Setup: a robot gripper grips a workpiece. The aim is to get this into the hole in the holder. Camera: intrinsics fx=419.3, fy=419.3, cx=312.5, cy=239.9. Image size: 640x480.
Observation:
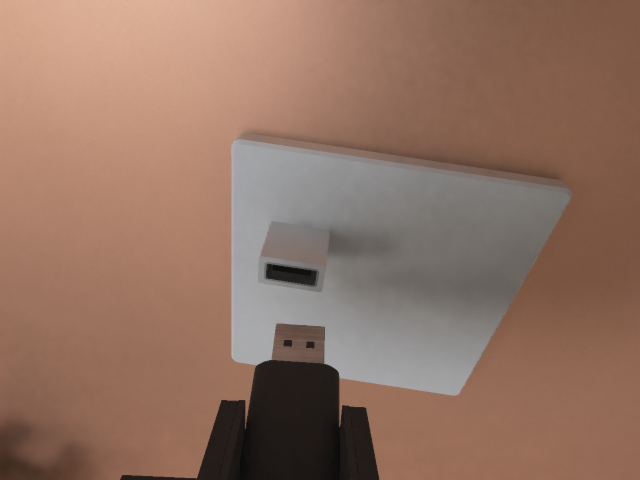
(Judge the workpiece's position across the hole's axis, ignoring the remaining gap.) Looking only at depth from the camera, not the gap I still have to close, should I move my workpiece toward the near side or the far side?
Toward the near side.
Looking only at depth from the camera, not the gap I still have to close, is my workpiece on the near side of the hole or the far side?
It's on the far side.
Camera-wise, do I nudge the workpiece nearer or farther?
nearer
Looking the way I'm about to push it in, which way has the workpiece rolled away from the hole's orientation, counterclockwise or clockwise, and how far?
Counterclockwise, 3.0°.
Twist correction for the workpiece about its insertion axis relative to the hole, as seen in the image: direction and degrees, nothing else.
clockwise 3.0°
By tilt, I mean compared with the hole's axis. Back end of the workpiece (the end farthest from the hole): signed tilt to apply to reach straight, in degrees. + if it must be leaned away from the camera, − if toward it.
-4.6°
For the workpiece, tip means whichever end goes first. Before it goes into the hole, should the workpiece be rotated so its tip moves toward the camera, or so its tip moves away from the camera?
It should be rotated so its tip moves away from the camera.
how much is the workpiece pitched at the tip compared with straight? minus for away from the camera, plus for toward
+4.6°
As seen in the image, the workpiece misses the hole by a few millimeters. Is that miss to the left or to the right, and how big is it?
To the right, 5 mm
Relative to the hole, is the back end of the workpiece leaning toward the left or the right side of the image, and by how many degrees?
Toward the right side, 4.0 degrees
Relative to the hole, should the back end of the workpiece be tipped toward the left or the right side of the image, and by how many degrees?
Toward the left side, 4.0 degrees
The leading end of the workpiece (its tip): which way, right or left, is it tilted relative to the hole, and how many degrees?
Left, 4.0°
